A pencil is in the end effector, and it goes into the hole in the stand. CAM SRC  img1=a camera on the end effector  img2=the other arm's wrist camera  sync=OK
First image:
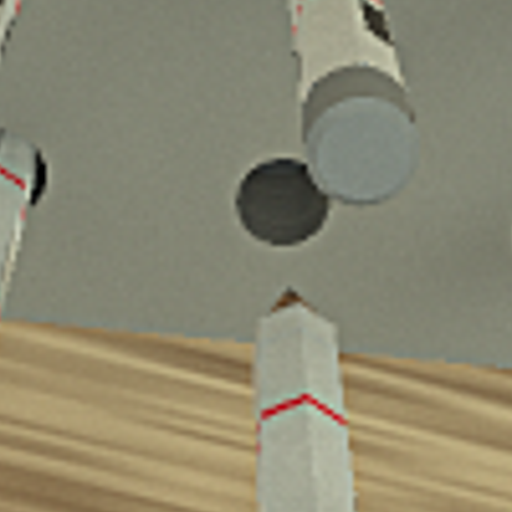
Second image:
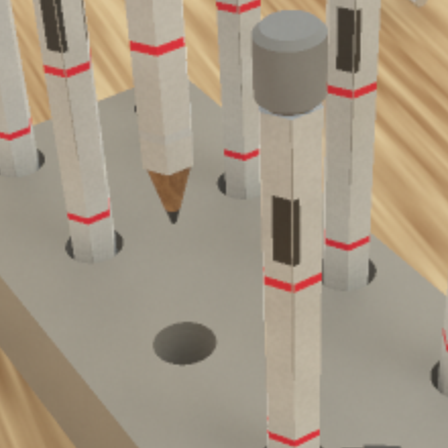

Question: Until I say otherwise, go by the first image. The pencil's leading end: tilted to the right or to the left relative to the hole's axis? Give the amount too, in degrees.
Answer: 0°
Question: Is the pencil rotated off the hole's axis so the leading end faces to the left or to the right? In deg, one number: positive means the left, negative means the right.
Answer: 0
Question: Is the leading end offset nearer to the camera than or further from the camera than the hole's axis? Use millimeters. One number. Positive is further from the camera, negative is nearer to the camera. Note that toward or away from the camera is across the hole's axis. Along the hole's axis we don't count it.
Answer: 0.0
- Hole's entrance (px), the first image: [283, 202]
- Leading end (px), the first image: [289, 292]
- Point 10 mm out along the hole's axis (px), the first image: [285, 232]
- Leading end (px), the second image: [173, 222]
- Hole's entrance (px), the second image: [184, 343]
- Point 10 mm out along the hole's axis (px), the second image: [181, 302]
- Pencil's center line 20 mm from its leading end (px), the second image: [164, 122]
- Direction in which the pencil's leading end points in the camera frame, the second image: [0.08, 0.68, 0.73]
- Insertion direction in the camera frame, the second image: [0.08, 0.68, 0.73]
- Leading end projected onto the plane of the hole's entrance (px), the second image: [184, 343]
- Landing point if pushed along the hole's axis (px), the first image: [283, 202]
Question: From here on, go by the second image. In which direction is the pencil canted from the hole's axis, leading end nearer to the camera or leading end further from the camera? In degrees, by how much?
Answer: 0°
